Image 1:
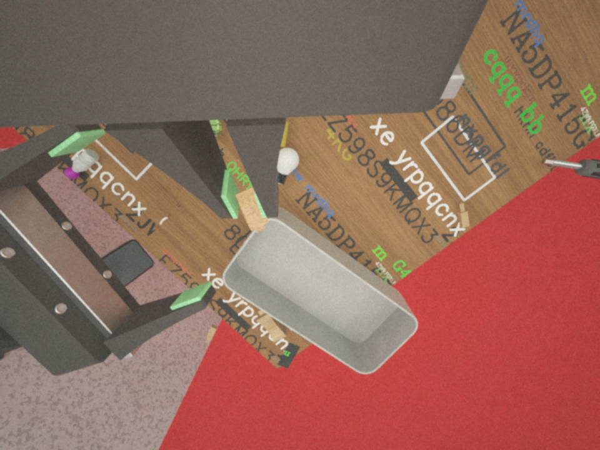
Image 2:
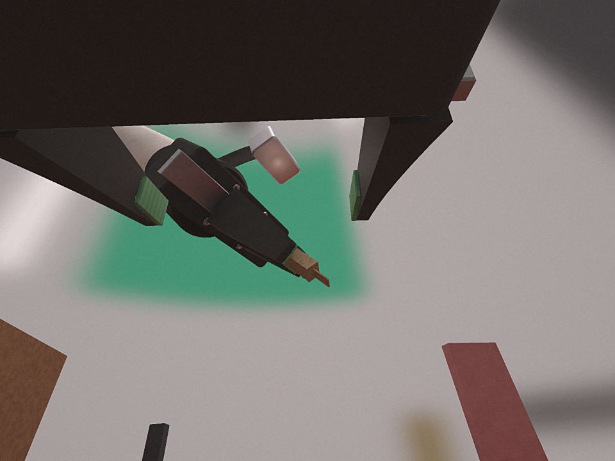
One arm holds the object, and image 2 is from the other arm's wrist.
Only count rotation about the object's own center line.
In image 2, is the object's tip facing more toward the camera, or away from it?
toward
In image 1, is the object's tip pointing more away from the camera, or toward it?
away
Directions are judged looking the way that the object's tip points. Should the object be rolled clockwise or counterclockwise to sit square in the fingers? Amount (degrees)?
28.4° clockwise
